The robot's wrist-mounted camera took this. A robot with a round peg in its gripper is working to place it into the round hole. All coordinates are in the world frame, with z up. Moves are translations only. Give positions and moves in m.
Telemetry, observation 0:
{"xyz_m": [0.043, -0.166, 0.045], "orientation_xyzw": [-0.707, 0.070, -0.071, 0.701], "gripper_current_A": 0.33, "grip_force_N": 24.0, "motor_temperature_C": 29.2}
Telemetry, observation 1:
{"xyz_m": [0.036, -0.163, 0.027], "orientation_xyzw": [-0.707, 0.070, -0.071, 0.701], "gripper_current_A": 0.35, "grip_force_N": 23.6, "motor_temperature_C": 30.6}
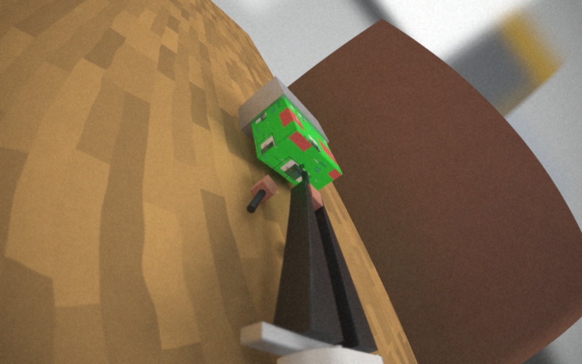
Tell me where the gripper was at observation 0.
[0.043, -0.166, 0.045]
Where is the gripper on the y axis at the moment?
-0.163
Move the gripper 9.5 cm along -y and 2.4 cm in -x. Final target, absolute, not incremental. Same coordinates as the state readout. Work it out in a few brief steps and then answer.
Now at [0.036, -0.163, 0.027]
Move by [-0.024, -0.095, 0.000]
x: 0.036 - 0.024 = 0.012
y: -0.163 - 0.095 = -0.258
z: 0.027 + 0.000 = 0.027
=> [0.012, -0.258, 0.027]
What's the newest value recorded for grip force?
23.6 N
